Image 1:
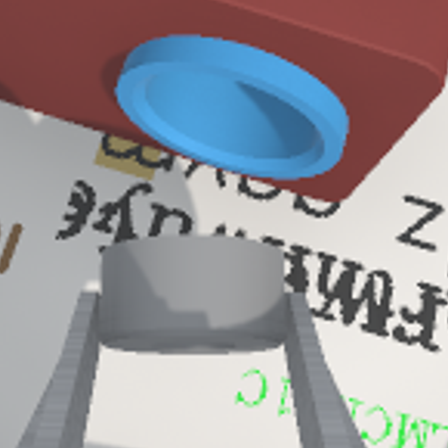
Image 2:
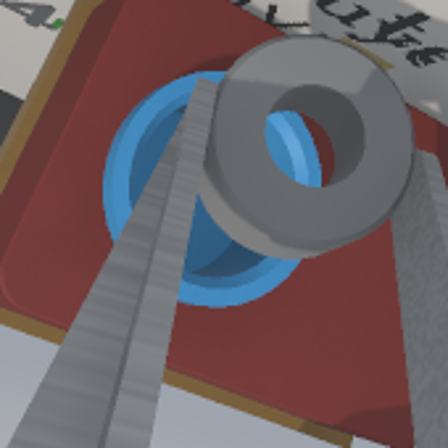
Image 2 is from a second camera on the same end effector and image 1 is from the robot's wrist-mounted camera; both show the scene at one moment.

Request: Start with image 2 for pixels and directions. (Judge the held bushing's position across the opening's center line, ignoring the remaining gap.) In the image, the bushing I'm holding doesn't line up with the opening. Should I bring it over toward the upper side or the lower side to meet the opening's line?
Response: lower

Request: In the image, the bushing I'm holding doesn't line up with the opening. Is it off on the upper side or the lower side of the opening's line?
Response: upper

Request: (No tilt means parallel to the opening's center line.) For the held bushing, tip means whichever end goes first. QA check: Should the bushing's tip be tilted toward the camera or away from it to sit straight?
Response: The tip should be tilted 14° toward the camera.

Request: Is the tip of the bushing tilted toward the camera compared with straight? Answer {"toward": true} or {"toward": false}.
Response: {"toward": false}

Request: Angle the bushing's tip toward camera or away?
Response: toward

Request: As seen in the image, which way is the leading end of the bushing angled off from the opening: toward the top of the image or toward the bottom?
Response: bottom
